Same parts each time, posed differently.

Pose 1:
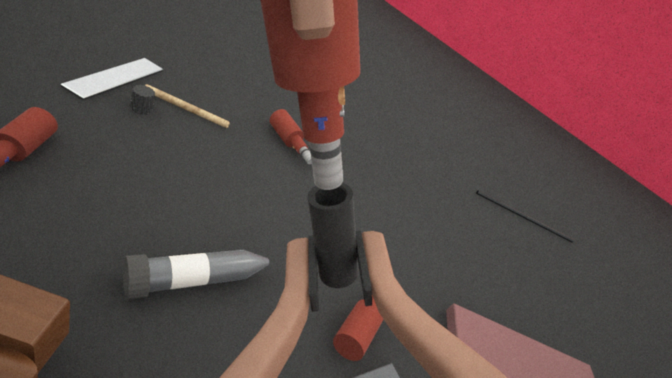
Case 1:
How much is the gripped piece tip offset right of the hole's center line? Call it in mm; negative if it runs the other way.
0.0
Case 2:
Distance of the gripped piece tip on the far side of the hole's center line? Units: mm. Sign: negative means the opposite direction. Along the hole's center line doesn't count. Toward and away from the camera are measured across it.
0.0
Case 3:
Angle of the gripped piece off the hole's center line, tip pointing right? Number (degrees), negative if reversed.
0
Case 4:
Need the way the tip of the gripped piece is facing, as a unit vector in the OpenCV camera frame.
[0.08, 0.79, 0.61]

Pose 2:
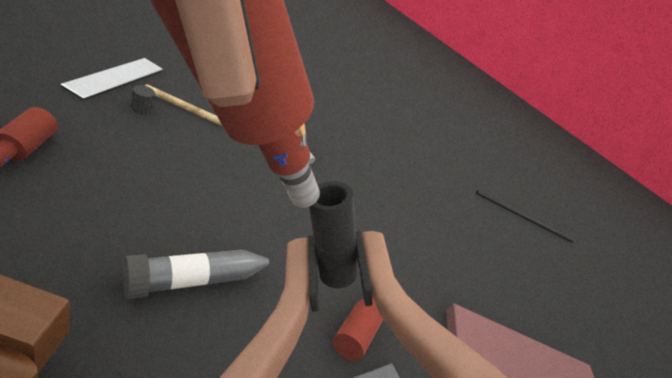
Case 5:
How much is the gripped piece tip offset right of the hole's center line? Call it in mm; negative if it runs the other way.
-5.9
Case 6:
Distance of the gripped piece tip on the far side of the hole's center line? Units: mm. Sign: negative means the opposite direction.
-3.4
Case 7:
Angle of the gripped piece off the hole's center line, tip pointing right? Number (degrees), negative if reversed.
9
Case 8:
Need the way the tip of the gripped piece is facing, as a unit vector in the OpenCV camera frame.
[0.21, 0.60, 0.77]

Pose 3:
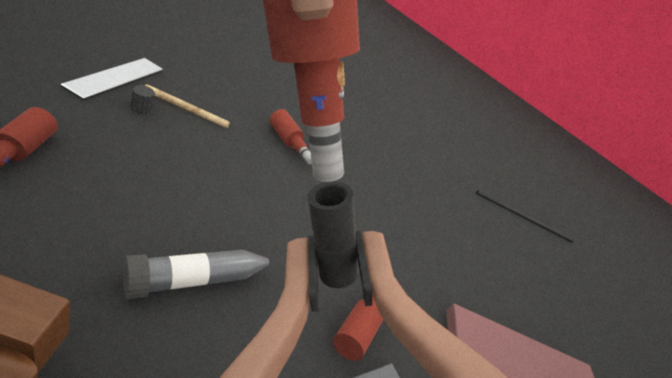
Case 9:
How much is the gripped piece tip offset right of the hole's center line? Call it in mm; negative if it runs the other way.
0.1
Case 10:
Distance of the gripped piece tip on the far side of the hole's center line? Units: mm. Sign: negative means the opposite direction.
-3.5
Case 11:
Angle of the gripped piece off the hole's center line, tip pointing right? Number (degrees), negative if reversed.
0
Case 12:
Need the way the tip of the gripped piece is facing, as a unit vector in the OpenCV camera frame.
[0.09, 0.88, 0.47]

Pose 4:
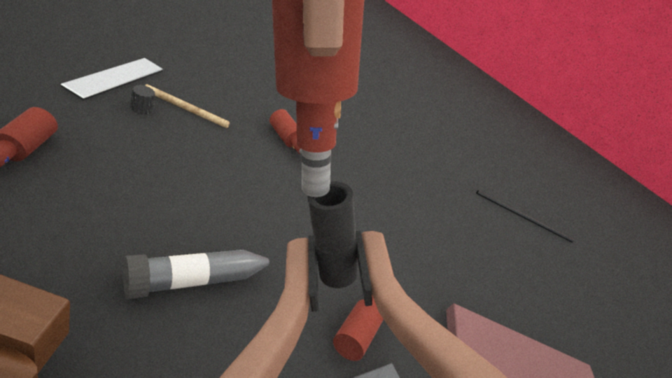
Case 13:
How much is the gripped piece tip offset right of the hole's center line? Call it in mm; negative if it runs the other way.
-3.4
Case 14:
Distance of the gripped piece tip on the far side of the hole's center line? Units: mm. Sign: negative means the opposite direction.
2.4
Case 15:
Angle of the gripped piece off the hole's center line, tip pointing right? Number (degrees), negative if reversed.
-7
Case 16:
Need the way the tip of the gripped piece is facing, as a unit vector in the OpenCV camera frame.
[-0.03, 0.81, 0.59]

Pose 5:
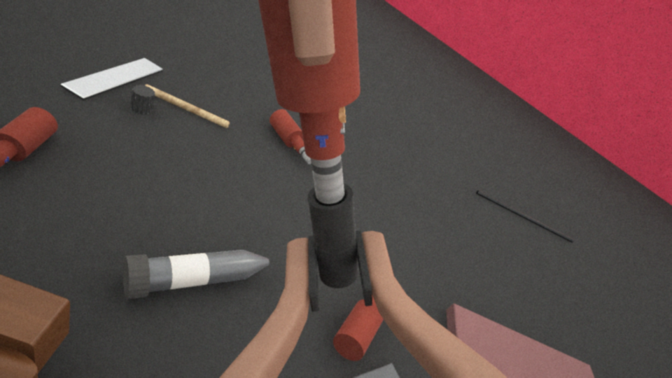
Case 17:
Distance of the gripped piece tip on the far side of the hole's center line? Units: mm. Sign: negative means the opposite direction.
-0.3
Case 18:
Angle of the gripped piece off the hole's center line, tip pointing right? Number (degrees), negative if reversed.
0
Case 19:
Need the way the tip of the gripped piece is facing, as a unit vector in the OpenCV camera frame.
[0.09, 0.79, 0.61]

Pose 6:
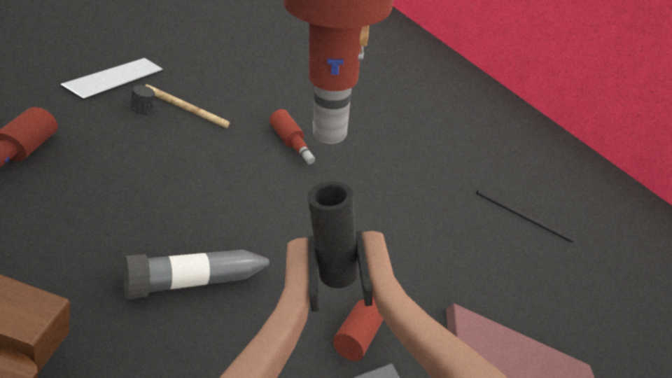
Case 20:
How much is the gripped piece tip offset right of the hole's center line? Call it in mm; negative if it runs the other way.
1.4
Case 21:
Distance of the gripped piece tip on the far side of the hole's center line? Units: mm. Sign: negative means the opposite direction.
-4.6
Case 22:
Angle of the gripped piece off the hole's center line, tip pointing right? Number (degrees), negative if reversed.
-7
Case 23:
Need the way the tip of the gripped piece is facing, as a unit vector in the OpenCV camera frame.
[-0.05, 0.67, 0.74]

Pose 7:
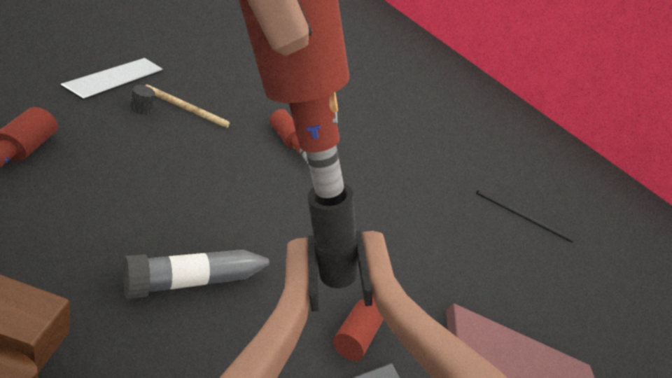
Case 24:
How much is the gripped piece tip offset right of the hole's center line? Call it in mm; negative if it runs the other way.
0.0
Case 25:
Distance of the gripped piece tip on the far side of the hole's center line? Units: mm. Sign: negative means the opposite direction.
-1.5
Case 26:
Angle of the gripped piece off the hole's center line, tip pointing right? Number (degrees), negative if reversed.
5
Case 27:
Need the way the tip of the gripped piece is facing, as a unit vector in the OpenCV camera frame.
[0.17, 0.79, 0.58]

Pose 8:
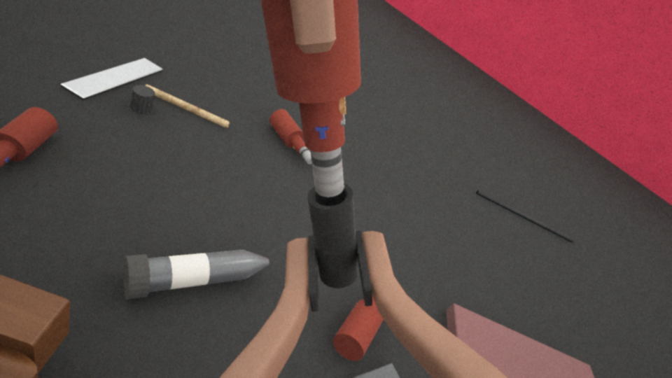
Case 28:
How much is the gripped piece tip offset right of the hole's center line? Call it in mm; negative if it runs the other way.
0.0
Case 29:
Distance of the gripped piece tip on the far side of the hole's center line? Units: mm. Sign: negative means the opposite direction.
0.0
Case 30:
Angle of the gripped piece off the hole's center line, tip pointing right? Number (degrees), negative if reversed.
0
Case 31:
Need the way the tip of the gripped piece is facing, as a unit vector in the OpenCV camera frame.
[0.08, 0.79, 0.61]
